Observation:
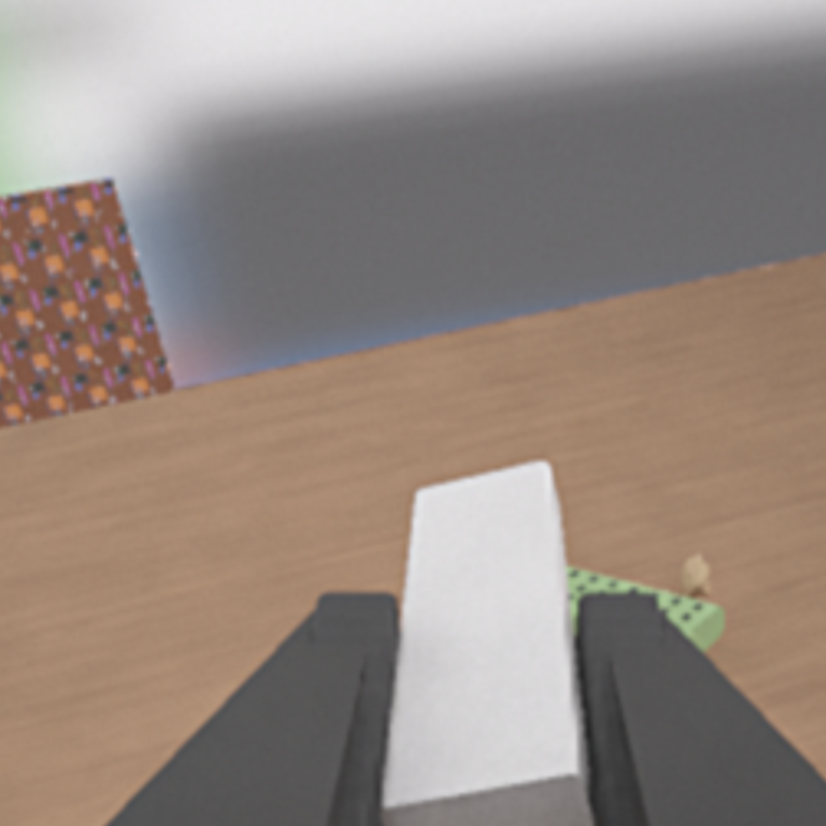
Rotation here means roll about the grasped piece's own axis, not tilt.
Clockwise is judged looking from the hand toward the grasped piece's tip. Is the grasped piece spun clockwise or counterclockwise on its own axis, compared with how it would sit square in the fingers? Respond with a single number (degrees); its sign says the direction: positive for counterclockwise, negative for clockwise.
+15
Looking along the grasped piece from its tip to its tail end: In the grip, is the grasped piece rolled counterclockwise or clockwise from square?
Clockwise
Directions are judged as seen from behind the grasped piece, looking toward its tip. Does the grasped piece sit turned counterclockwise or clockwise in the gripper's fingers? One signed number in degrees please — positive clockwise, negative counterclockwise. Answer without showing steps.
-15
